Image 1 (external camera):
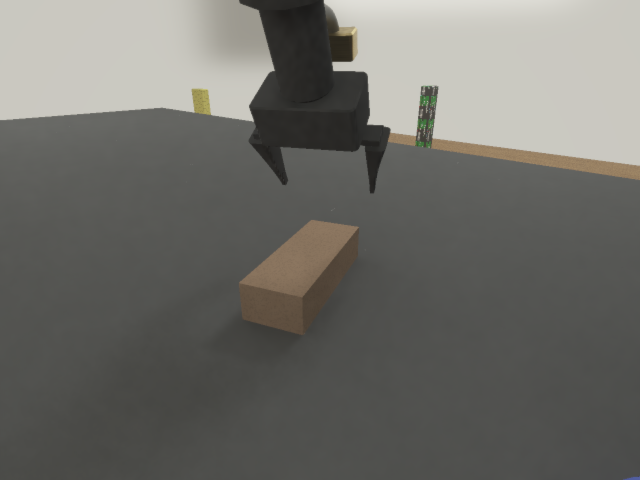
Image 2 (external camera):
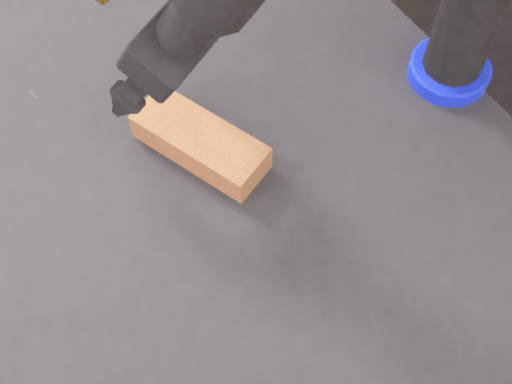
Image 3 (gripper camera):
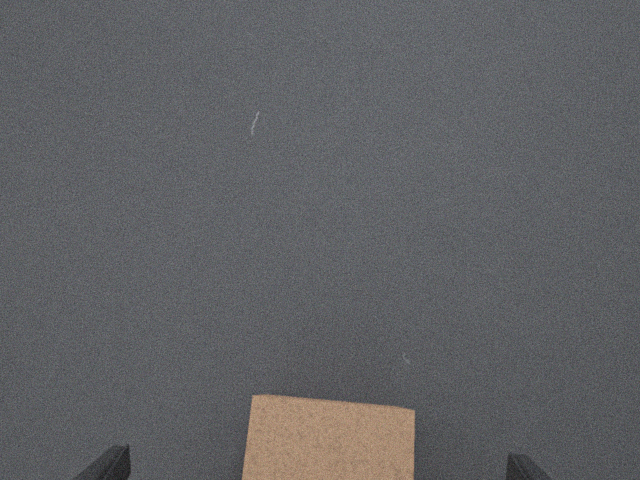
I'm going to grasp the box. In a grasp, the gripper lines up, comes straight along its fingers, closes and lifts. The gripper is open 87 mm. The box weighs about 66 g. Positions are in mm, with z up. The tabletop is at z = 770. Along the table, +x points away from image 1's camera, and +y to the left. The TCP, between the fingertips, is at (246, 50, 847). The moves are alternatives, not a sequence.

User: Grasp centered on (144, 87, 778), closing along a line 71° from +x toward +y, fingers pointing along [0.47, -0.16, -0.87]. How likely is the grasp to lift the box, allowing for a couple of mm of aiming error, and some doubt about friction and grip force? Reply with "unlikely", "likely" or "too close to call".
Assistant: likely

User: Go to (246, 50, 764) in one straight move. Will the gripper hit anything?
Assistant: Yes

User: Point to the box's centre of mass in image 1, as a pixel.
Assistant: (308, 267)

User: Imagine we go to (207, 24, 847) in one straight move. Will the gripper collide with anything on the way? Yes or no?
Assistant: No

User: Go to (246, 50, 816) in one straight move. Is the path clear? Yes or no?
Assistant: Yes

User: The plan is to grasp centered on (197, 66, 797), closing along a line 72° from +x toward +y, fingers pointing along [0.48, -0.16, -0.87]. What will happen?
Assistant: It's held firmly, and lifts cleanly.
